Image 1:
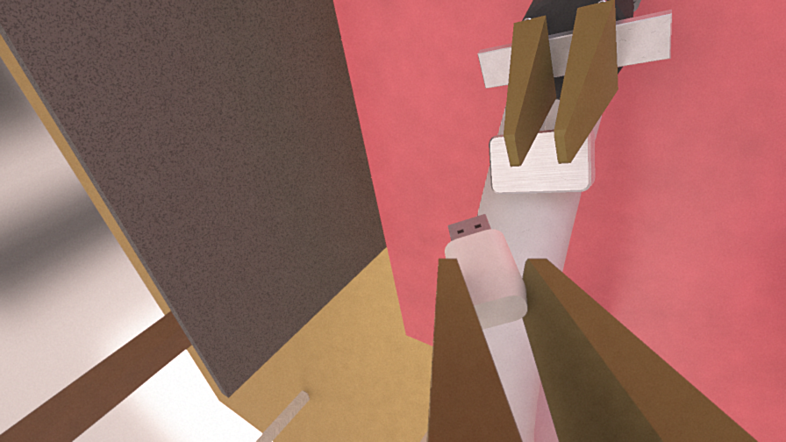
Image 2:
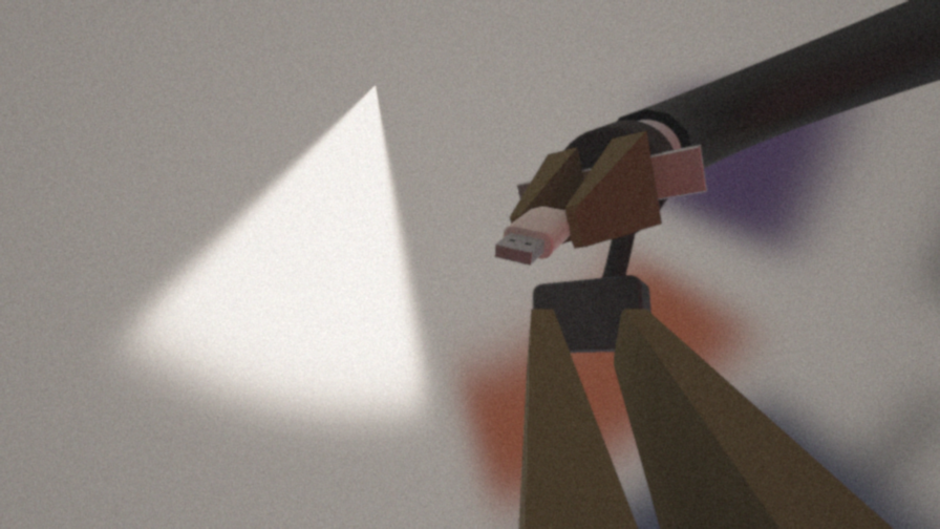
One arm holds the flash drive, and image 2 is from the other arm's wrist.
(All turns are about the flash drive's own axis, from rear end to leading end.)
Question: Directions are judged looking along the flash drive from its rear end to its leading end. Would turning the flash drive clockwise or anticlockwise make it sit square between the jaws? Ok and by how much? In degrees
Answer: clockwise, 20°
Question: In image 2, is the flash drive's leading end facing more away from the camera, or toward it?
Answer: toward
